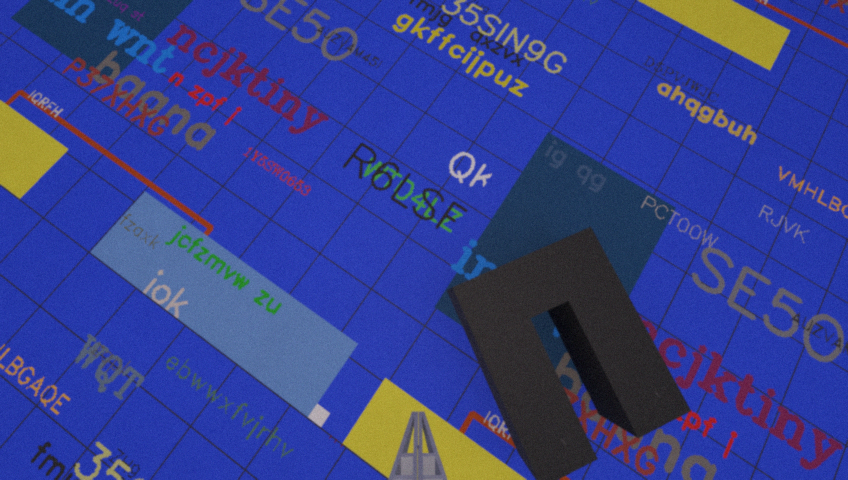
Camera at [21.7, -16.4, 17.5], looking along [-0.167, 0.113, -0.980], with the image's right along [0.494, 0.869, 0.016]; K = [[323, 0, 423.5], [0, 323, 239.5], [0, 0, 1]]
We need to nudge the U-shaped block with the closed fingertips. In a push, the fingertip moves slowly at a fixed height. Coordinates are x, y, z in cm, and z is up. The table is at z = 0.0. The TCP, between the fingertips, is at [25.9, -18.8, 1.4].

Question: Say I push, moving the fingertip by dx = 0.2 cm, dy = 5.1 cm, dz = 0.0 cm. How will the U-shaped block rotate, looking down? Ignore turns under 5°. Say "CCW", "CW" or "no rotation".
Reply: no rotation

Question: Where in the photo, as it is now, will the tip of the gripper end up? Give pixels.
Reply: [514, 361]

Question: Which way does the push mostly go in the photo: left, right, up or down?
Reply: right
